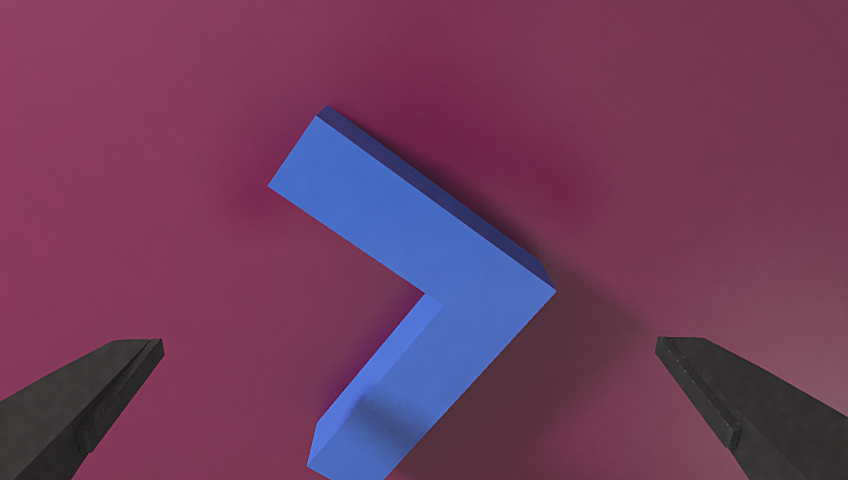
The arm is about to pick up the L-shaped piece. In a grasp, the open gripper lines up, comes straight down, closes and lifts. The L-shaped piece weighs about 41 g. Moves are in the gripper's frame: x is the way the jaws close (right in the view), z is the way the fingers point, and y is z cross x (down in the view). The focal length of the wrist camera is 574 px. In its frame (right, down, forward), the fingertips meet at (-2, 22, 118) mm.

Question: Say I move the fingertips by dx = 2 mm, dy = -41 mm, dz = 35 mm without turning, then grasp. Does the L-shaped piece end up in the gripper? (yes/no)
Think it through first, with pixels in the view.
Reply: Open fingertips: (207, 118) and (632, 119)
Their height above the table: 5 mm
Way in: clear.
The fingers overlap it by 14 mm from their tips.
They meet a corner or a slope.
That's too steep for friction to hold.
Answer: no

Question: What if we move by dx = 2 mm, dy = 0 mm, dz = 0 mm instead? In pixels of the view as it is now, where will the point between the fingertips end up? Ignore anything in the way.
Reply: (420, 344)

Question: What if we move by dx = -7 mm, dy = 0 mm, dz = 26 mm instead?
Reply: (384, 290)

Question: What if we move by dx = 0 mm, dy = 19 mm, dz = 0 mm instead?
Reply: (412, 420)

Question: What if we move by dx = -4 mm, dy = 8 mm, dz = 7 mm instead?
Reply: (392, 359)
